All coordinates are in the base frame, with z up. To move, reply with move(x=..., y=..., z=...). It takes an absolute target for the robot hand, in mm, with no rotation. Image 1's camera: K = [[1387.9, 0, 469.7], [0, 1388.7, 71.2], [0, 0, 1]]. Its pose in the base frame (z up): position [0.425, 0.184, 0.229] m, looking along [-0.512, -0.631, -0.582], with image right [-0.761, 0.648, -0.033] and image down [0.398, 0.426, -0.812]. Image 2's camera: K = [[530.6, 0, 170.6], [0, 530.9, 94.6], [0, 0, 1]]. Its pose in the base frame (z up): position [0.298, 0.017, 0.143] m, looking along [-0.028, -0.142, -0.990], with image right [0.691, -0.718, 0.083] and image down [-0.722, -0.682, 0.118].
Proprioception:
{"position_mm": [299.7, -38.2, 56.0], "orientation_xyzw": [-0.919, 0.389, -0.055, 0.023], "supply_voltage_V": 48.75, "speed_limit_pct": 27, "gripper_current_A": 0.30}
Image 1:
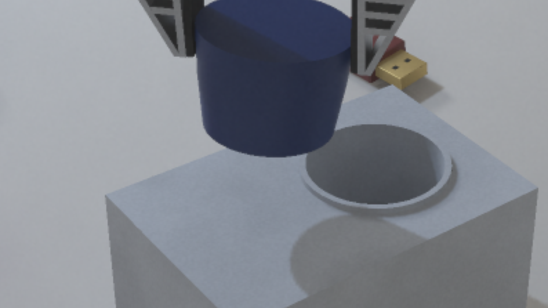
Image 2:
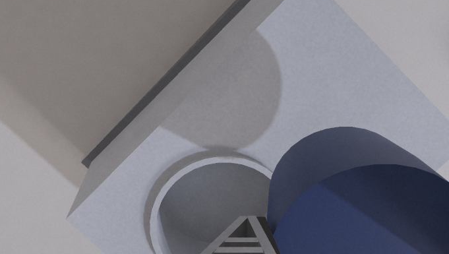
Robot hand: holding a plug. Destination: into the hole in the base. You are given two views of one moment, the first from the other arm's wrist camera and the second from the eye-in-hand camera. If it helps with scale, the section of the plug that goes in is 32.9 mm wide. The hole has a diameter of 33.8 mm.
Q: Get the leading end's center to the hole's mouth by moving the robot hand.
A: move(x=274.8, y=-34.1, z=33.3)

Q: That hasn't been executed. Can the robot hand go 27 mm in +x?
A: move(x=326.7, y=-38.2, z=56.0)
